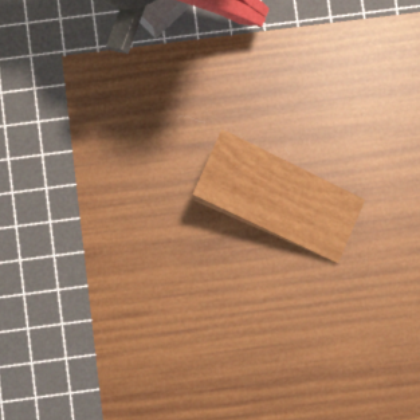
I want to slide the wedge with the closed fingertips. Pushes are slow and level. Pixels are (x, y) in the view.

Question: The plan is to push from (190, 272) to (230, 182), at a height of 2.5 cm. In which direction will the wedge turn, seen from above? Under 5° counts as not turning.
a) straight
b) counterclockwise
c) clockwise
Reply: c
